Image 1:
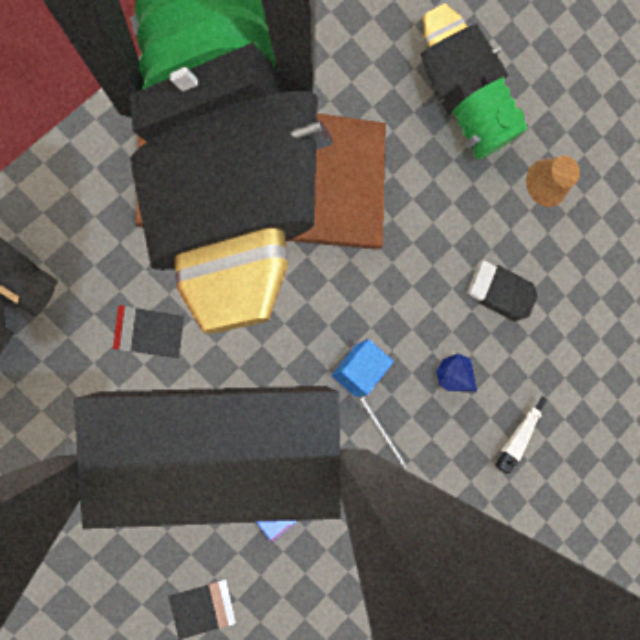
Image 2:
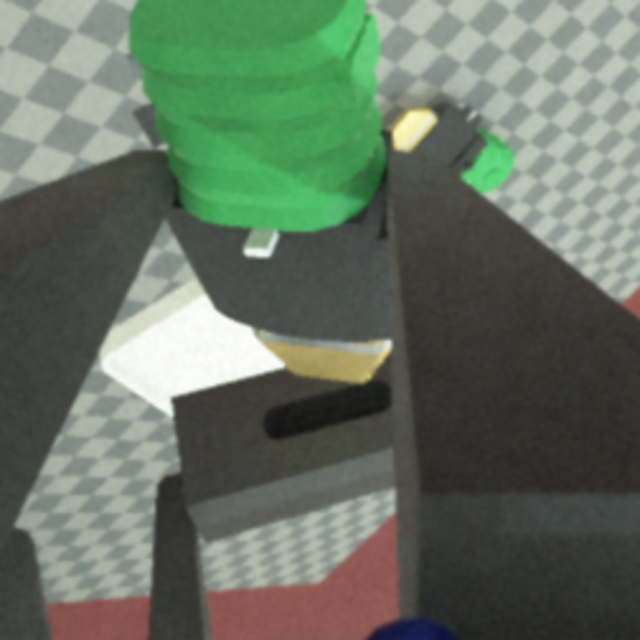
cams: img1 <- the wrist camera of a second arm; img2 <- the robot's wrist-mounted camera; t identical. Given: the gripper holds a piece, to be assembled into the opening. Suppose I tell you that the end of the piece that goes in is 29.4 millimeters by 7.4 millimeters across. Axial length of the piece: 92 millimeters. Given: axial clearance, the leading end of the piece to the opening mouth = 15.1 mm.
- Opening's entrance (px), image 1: (231, 390)
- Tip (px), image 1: (235, 326)
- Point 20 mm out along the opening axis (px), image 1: (228, 304)
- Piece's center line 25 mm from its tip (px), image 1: (226, 224)
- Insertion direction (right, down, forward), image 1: [0.02, 0.99, 0.14]
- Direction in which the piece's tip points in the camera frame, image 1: [0.09, 0.99, -0.09]
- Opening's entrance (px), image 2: (329, 409)
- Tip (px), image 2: (330, 369)
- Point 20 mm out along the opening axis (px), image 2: (326, 372)
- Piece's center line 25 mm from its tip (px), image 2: (312, 292)
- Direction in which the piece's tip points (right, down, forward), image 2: [0.09, 0.77, 0.63]
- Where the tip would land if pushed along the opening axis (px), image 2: (332, 397)
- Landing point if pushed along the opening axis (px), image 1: (237, 390)
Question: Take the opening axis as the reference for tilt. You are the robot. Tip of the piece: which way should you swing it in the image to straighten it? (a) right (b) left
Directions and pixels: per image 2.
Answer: b
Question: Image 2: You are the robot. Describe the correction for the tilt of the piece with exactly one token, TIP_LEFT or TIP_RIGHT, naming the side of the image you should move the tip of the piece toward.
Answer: TIP_LEFT
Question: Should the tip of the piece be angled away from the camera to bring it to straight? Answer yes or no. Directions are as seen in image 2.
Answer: yes
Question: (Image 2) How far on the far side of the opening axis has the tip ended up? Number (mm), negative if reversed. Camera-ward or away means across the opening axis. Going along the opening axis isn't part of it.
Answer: 2.6
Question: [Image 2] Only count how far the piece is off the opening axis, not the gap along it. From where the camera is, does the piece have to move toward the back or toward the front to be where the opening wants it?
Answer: front
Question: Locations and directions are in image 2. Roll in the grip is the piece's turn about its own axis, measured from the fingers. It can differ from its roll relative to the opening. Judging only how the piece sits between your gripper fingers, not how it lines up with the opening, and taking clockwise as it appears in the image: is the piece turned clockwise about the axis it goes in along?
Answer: Yes
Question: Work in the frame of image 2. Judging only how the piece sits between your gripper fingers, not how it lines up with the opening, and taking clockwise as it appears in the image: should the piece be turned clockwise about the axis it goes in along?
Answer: No
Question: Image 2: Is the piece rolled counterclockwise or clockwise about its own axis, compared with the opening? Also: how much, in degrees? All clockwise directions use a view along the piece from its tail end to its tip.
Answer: 28 degrees clockwise
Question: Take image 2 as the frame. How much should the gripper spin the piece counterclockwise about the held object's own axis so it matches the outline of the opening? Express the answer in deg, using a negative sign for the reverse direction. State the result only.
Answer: 28
